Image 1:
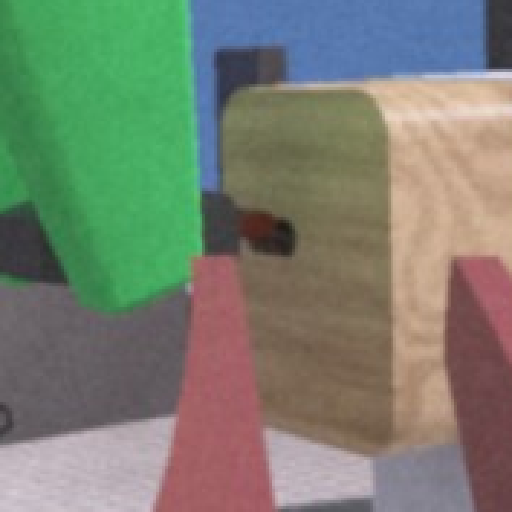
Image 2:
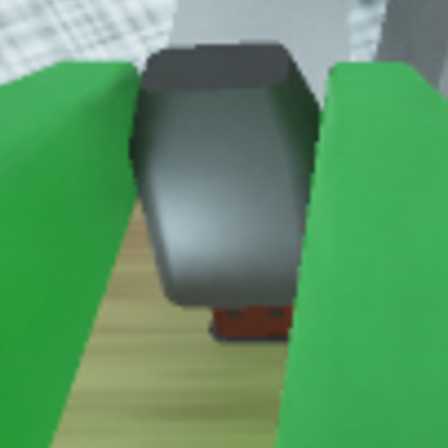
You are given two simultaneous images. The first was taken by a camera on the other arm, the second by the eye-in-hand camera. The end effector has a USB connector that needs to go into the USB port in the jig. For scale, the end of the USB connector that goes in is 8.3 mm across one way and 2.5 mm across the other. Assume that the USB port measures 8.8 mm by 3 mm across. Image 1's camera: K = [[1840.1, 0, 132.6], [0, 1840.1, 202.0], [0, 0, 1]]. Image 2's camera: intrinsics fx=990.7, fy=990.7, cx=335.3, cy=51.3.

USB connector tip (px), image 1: [254, 221]
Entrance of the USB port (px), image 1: [270, 236]
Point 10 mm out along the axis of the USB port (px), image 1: [190, 243]
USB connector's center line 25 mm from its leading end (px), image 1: [50, 243]
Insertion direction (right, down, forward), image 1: [0.87, -0.07, 0.48]
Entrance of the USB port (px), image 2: [261, 326]
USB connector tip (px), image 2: [260, 327]
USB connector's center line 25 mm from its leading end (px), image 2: [222, 109]
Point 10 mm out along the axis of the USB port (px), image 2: [256, 250]
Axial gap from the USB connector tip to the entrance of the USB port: 2.0 mm
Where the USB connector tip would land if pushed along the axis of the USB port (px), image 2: [261, 341]
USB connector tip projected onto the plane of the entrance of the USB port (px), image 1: [269, 219]
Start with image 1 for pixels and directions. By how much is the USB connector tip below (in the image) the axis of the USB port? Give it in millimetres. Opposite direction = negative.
-1.8
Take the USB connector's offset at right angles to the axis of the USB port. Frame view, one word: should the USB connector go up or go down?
down
